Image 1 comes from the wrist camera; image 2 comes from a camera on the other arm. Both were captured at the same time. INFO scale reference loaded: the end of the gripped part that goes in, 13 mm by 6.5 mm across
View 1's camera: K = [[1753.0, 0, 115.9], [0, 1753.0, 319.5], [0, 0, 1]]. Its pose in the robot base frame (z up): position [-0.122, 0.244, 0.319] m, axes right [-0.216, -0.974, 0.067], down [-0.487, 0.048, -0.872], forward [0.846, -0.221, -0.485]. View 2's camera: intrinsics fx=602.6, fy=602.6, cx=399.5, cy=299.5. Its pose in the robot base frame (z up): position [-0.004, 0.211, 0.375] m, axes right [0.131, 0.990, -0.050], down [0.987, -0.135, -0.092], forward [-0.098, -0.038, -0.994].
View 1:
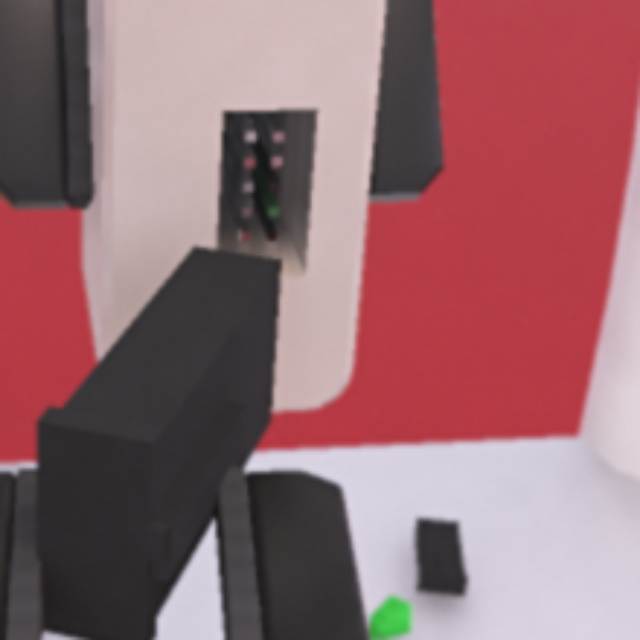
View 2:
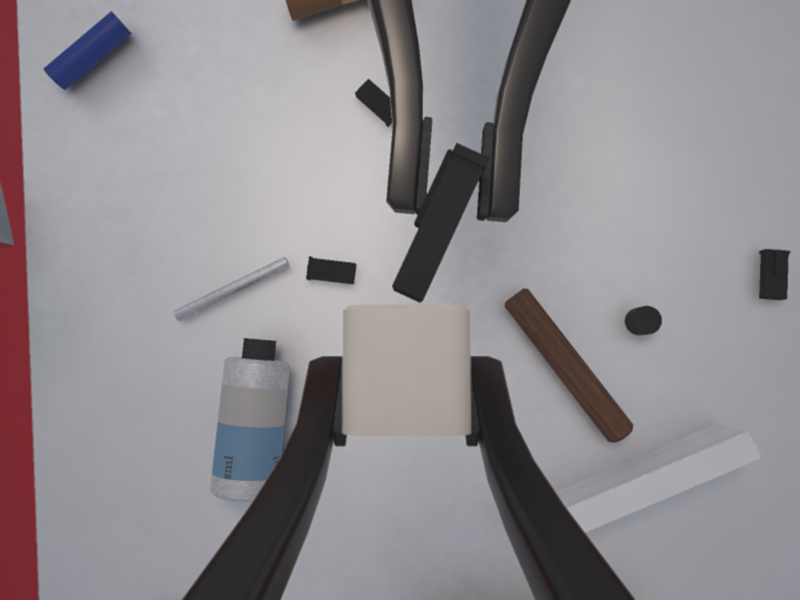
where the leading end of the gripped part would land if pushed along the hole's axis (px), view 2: (406, 314)
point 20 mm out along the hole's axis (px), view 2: (394, 203)

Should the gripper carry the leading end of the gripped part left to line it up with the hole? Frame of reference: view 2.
yes

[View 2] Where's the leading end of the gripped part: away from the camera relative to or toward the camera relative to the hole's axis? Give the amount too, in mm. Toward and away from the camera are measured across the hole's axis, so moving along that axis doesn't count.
away, 9 mm

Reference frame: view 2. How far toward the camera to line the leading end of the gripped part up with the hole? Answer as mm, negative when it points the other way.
9

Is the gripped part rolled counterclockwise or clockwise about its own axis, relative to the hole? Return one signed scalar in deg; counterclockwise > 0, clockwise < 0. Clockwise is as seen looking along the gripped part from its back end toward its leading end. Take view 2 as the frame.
0
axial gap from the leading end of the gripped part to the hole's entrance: 4 mm
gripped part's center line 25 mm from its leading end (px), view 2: (459, 181)
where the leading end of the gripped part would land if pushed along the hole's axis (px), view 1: (227, 309)
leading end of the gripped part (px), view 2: (406, 295)

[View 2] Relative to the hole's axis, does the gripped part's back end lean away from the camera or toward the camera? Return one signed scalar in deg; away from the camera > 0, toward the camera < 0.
-3

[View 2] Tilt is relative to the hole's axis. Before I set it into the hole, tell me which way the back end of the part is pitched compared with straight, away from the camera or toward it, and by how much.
Toward the camera by 3°
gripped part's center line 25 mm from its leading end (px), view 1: (118, 501)
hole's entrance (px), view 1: (265, 196)
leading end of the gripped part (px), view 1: (234, 333)

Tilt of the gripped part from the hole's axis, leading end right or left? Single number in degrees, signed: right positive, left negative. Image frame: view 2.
-25

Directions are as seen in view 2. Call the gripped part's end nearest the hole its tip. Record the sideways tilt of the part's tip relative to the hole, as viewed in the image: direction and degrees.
Left, 25°
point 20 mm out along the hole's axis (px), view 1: (316, 328)
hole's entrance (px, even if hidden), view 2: (394, 312)

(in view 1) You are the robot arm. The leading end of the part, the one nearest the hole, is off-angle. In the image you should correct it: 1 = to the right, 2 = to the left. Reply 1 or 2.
2

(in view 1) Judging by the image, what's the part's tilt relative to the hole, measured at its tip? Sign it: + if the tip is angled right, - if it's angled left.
22°
